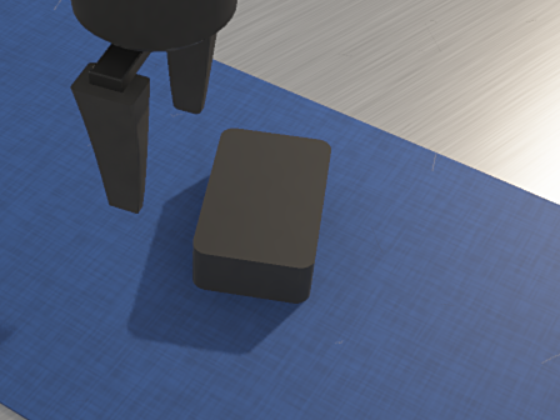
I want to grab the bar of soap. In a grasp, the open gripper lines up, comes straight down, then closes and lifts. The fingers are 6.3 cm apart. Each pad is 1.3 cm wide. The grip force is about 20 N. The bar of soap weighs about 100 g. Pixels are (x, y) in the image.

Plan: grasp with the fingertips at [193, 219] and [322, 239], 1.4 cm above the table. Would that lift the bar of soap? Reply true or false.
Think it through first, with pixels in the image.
Way in: clear.
The fingers overlap it by 1.1 cm from their tips.
Width at the pads: 5.6 cm
Once gripped, the pads press on it head-on.
Weight: about 100 g
Center of mass: [263, 211], 1.3 cm horizontally from the middle of where it's gripped
The pads can hold that.
Answer: true
